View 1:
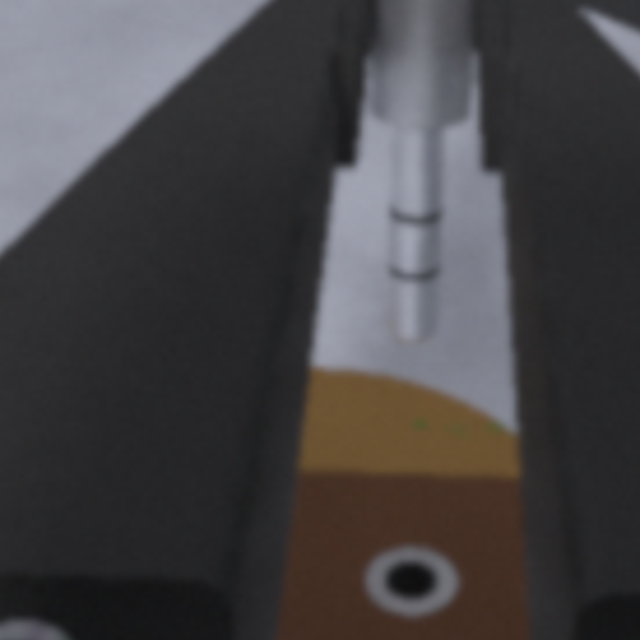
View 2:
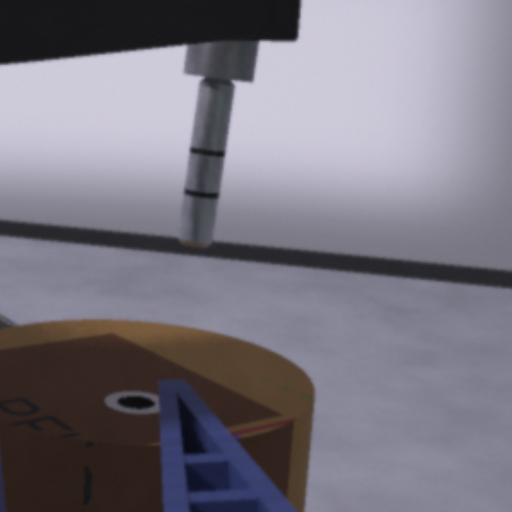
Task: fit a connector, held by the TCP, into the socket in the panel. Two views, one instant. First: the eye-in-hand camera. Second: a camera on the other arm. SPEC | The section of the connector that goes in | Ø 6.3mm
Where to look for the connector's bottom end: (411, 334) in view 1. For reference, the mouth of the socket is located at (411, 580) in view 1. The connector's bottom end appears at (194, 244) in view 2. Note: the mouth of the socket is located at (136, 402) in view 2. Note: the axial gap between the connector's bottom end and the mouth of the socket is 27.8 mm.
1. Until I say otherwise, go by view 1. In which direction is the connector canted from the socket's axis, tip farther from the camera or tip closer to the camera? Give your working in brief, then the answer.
If it were straight, the connector would be seen about 56° from end-on
It's seen about 61° from end-on
Its top leans 61 - 56 = 5° farther from the camera, so its tip points closer to the camera
=> closer
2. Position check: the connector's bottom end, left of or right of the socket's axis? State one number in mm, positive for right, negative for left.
-1.0
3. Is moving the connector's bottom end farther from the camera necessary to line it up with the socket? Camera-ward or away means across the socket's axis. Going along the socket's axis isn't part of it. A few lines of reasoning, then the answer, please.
View 1: tip at (411, 334), socket at (411, 580)
View 2: tip at (194, 244), socket at (136, 402)
Let g be the gap along the axis, d the offset away from view 1's camera, and s the offset to the right in view 1
s ≈ -1.0 mm
In view 1 it looks 28.5 mm out along the axis: 0.74 g + 0.67 d = 28.5
In view 2 it looks 8.8 mm across the axis (right is positive): 0.8 d + 0.59 s = 8.8
Solving: g = 27.9 mm, d = 11.7 mm
=> no
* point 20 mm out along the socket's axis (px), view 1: (416, 447)
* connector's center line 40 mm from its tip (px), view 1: (423, 31)
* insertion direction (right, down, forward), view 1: [-0.03, 0.94, 0.33]
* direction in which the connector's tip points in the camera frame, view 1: [-0.04, 0.97, 0.25]
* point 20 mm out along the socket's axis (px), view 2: (142, 294)
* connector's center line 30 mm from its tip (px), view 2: (218, 78)
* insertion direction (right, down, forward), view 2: [-0.04, 0.98, 0.21]
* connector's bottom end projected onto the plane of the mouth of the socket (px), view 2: (184, 390)
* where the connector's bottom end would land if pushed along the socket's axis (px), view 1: (405, 515)
